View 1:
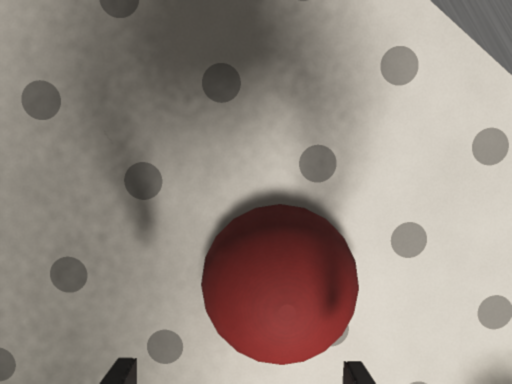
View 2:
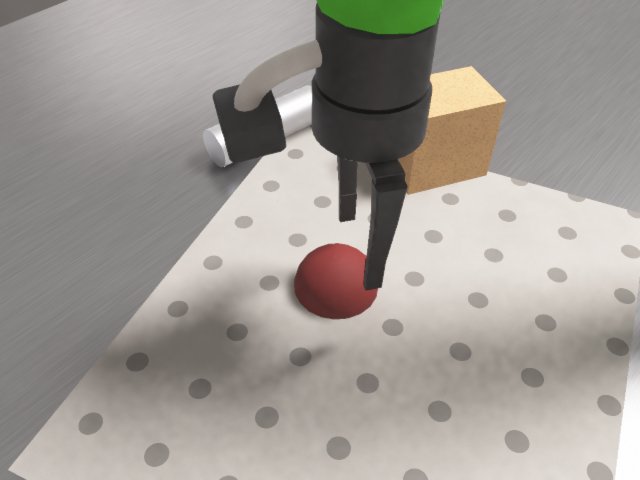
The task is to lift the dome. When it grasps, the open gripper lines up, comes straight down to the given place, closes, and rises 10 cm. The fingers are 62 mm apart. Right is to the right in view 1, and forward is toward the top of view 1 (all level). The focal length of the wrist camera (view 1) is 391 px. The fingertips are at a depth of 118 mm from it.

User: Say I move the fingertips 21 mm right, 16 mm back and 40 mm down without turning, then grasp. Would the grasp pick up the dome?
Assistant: No.

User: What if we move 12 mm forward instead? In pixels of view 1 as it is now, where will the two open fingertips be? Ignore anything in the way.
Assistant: (135, 340) and (343, 343)

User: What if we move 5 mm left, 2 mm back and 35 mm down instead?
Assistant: (148, 328) and (307, 331)

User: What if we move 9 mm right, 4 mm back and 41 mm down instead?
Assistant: (188, 325) and (339, 328)

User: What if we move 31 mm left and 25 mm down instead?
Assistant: (68, 338) and (240, 340)
